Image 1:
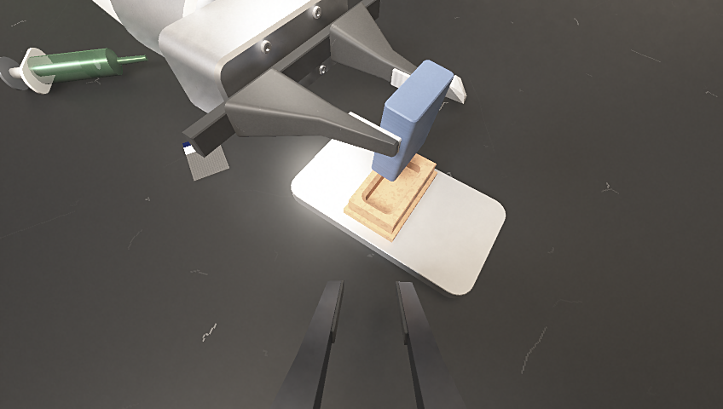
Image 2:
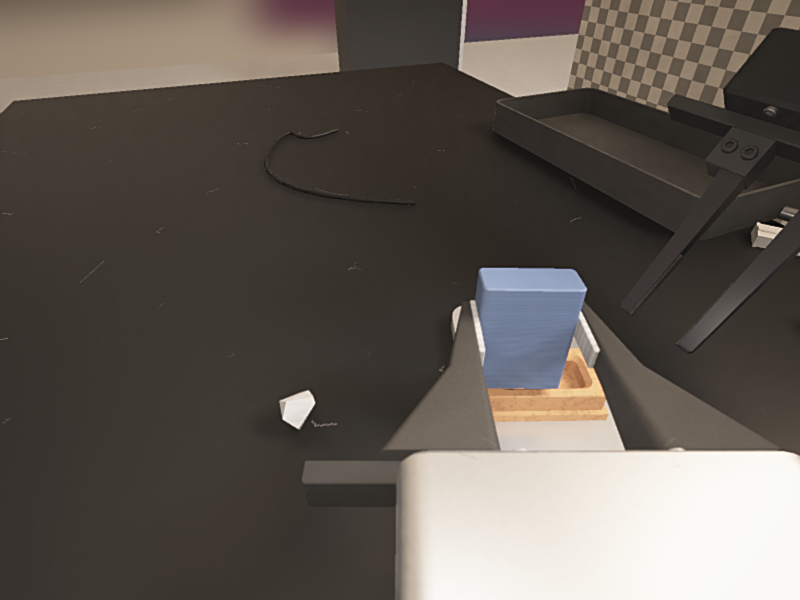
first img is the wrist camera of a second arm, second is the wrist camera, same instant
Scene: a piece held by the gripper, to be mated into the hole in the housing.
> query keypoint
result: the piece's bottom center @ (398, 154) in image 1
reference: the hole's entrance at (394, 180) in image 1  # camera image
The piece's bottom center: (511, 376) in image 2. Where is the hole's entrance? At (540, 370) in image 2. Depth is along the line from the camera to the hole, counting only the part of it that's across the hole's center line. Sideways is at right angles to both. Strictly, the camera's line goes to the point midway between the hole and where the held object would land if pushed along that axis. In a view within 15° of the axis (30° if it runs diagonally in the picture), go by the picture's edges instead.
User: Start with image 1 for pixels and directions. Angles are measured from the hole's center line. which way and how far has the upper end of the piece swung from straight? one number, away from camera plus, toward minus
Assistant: -3°
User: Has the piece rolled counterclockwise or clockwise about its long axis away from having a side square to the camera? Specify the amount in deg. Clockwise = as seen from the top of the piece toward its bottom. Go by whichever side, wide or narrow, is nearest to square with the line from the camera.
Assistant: 16° clockwise
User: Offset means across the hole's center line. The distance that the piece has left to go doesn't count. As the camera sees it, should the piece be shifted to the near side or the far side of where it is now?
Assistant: the near side
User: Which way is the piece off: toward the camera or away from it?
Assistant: Away from the camera, 14.4 mm.
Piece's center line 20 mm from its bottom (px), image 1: (407, 129)
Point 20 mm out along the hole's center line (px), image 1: (400, 155)
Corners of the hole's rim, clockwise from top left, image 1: (398, 152), (423, 165), (389, 212), (363, 197)
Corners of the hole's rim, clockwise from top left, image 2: (494, 358), (576, 356), (588, 384), (500, 385)
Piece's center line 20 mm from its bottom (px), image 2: (519, 335)
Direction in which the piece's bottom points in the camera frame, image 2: [-0.01, 0.83, 0.56]
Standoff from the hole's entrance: 3.6 mm
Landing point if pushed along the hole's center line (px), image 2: (510, 382)
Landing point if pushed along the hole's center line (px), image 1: (397, 158)
